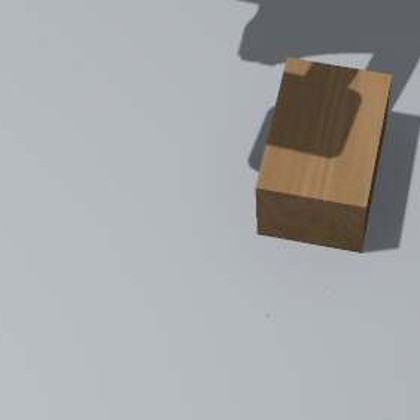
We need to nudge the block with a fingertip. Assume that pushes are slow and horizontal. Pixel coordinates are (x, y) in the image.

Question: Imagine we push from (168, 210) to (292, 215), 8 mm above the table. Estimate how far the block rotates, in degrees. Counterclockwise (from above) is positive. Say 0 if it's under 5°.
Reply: 23
